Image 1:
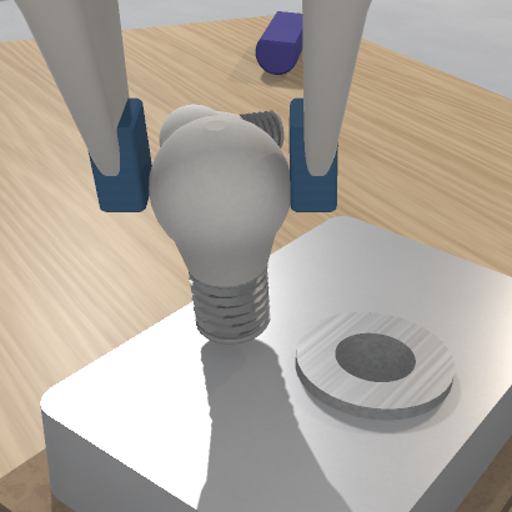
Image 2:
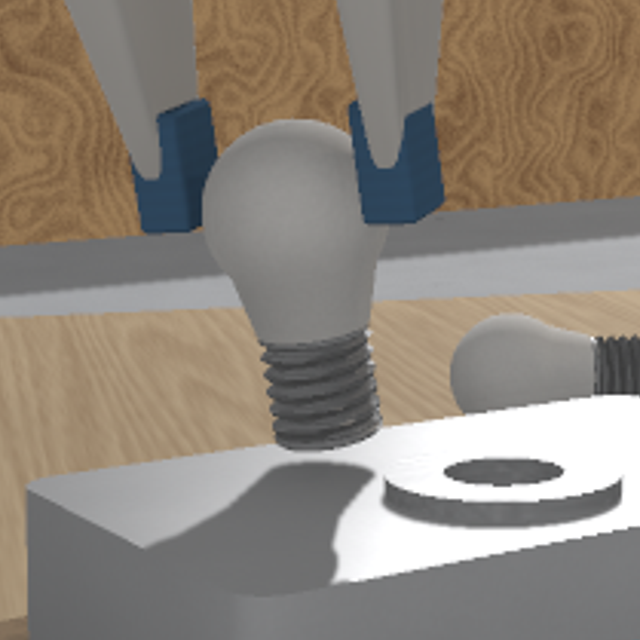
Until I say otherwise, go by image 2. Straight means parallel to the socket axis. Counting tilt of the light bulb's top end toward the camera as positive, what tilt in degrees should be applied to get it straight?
-6°

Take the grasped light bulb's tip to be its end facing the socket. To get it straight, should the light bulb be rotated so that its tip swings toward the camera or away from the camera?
Toward the camera

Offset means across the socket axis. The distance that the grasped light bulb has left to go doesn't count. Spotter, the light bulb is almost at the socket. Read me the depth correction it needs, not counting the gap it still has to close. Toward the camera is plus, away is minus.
+16.4 mm

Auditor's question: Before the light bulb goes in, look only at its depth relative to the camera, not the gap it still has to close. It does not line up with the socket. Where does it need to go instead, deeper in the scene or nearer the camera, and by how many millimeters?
Nearer the camera, 16.4 mm

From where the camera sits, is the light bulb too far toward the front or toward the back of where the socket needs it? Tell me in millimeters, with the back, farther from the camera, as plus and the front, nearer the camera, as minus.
+16.4 mm

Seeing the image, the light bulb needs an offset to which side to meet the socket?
The right

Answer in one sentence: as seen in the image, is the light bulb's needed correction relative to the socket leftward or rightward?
Its needed correction is rightward.

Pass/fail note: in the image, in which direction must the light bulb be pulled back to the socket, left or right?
Right

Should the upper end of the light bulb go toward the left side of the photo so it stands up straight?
No

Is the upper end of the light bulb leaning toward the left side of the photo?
Yes

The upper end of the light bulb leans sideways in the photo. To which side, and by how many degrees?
Left, 7°
